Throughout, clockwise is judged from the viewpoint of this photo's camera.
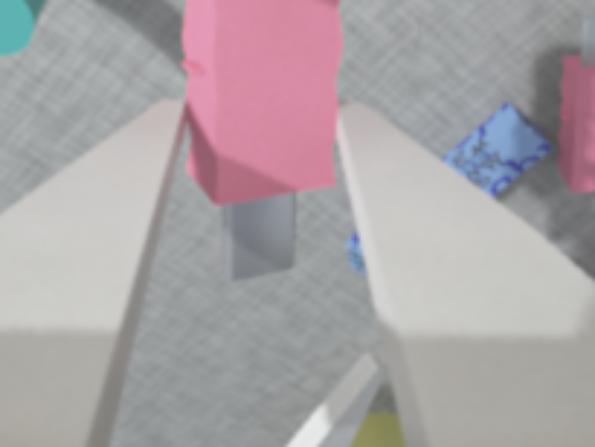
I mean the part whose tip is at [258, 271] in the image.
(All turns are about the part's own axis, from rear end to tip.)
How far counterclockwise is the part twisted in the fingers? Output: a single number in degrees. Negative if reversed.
23
